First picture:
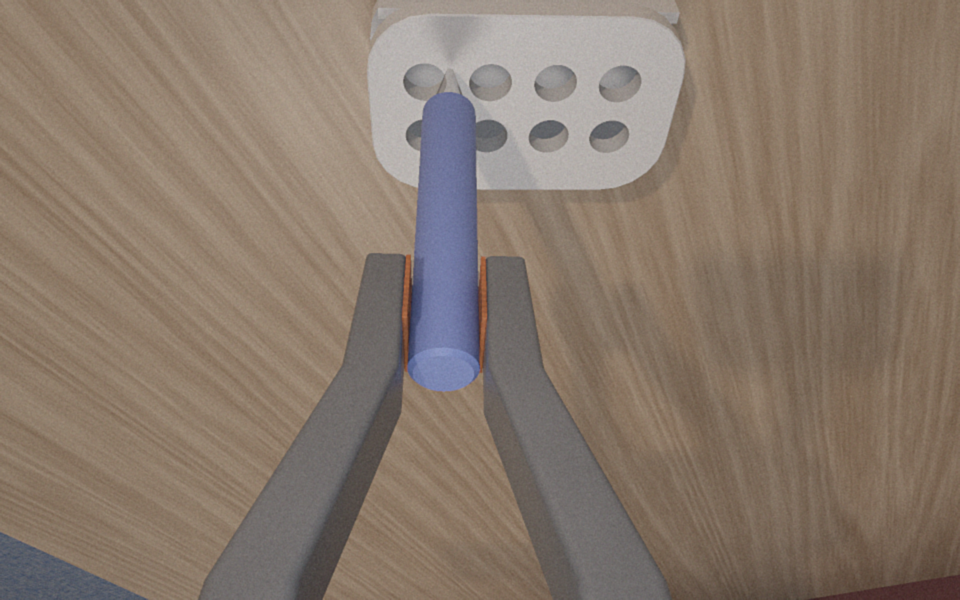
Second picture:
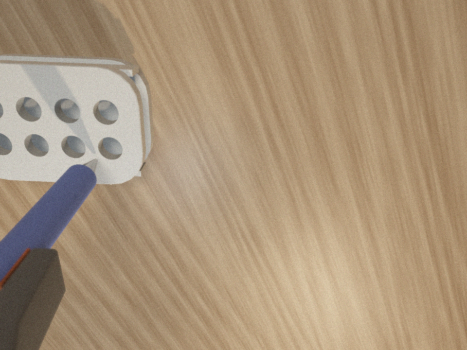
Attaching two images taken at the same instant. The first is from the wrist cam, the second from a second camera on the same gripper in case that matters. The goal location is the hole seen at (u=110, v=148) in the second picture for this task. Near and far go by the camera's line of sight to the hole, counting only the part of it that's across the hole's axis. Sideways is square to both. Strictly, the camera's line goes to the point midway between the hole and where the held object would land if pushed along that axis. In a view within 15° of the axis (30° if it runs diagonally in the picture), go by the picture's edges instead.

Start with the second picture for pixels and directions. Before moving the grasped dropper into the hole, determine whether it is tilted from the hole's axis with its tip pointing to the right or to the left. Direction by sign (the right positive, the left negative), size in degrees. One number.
-1.2

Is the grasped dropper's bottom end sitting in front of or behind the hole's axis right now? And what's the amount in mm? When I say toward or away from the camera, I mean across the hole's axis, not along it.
8.2 mm behind
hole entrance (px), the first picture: [424, 82]
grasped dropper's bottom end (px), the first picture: [449, 71]
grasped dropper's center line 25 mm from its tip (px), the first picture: [448, 131]
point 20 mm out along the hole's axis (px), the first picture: [424, 129]
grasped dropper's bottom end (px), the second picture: [95, 160]
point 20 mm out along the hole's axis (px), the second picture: [94, 166]
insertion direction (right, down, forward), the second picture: [0.03, -0.44, 0.90]
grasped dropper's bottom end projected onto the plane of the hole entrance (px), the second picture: [97, 158]
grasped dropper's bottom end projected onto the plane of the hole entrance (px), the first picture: [449, 65]
